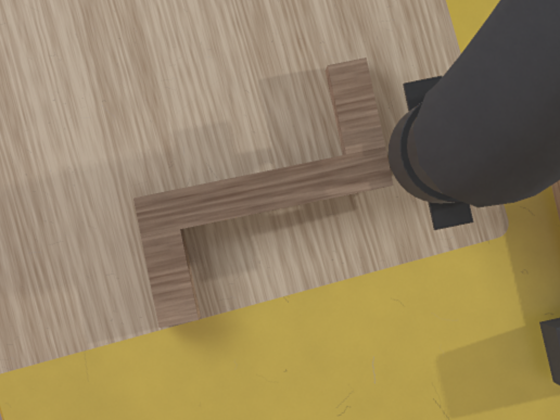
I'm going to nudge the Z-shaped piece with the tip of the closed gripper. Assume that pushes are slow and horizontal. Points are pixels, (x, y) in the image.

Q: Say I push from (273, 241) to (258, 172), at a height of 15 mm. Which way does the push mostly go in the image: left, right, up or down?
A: up

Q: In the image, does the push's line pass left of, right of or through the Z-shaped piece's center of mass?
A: Through it

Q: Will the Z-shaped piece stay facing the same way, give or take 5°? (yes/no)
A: yes
